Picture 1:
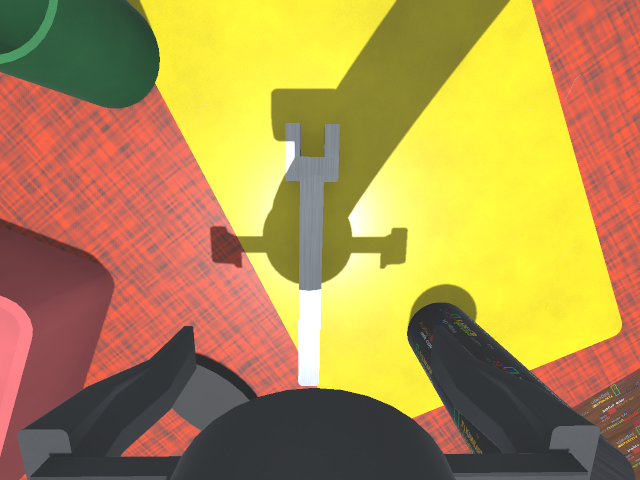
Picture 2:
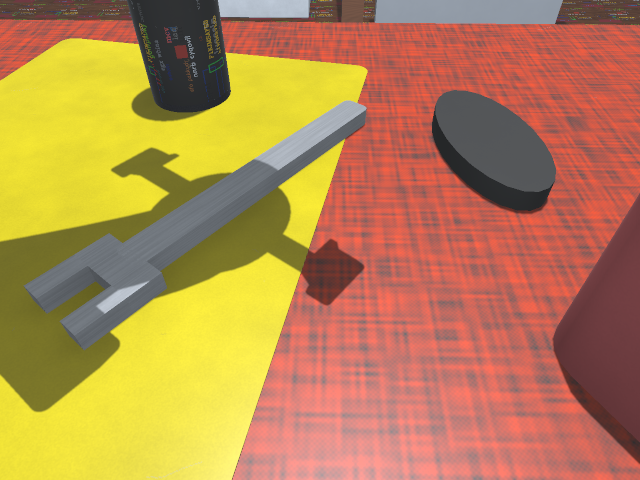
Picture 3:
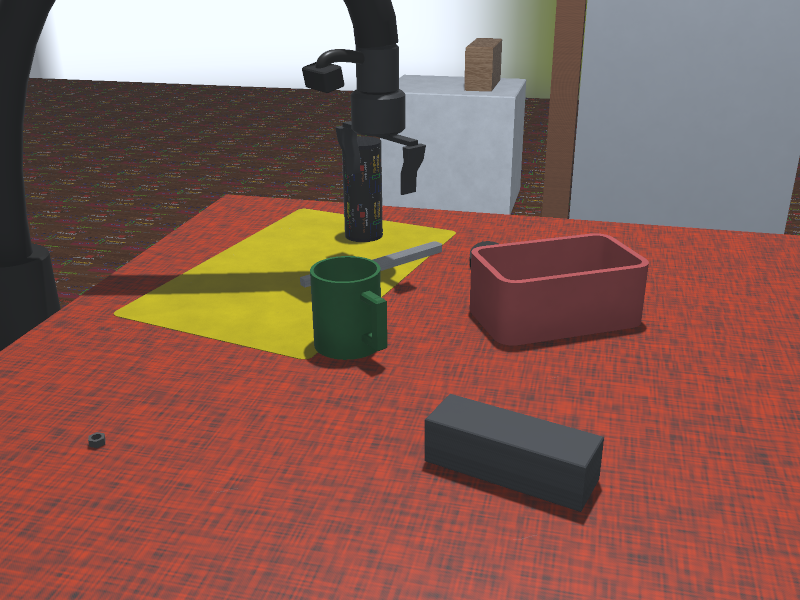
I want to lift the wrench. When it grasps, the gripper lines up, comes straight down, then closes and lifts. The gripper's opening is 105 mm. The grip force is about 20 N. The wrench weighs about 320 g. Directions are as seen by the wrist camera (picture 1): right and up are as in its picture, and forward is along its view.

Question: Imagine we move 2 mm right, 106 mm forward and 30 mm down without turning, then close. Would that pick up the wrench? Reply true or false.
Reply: false

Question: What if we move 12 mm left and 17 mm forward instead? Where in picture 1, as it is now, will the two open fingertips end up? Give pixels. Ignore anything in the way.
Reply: (184, 335) and (395, 335)

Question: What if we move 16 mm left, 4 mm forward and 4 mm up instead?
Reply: (163, 335) and (393, 335)
